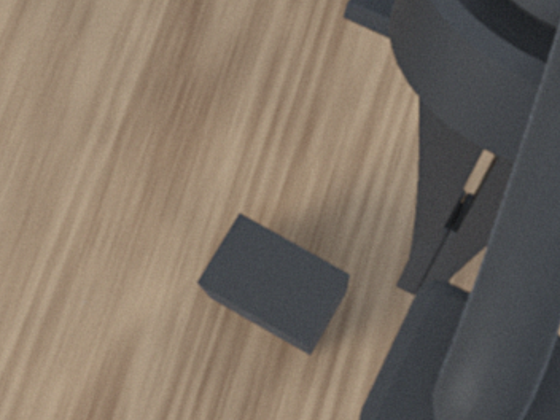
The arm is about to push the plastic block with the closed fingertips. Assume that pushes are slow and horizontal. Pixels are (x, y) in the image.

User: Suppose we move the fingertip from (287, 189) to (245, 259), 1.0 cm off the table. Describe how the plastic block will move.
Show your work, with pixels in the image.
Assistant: In the image, it goes mostly down.
The center of mass is at (276, 287). Projected to the push's height, it's at (278, 291).
The push's line passes left of the center of mass.
Pushing down, left of the center of mass, turns it counterclockwise.
Answer: It slides, and turns counterclockwise by about 25° (seen from above).
